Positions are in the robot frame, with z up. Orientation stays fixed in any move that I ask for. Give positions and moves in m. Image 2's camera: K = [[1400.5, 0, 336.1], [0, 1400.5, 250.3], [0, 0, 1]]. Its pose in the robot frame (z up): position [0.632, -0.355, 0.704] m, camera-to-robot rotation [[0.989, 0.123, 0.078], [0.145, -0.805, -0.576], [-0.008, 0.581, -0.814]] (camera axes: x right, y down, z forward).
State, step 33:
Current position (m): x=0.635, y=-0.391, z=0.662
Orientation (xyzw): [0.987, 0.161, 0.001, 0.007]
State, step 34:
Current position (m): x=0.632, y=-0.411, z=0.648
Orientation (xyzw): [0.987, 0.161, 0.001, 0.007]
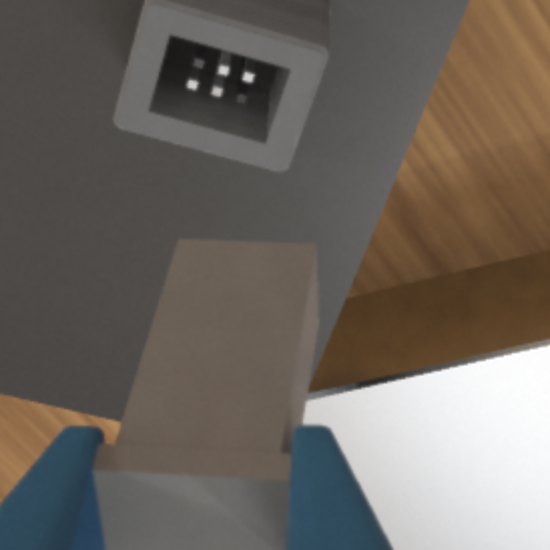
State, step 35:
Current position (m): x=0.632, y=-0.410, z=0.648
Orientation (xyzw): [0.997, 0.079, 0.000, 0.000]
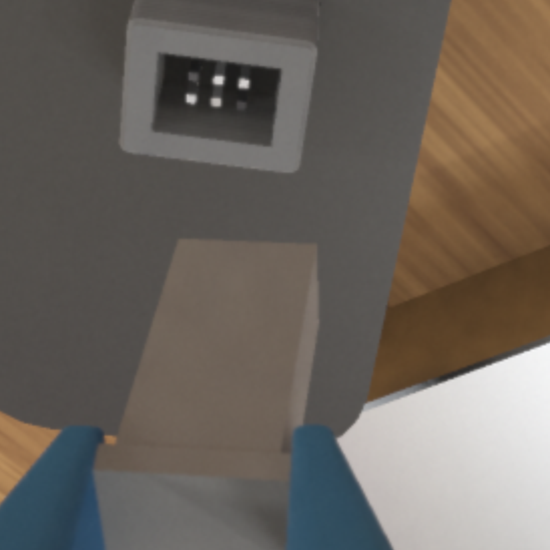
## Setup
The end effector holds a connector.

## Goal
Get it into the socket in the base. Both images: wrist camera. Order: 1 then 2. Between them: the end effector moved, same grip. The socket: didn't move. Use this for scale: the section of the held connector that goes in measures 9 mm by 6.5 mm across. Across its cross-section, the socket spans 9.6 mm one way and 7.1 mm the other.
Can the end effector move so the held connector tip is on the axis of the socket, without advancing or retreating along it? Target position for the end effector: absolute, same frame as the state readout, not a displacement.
x=0.628, y=-0.409, z=0.648
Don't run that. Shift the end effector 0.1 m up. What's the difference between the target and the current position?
x=0.000, y=0.000, z=0.100
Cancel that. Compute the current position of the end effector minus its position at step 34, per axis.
x=0.000, y=0.001, z=0.000
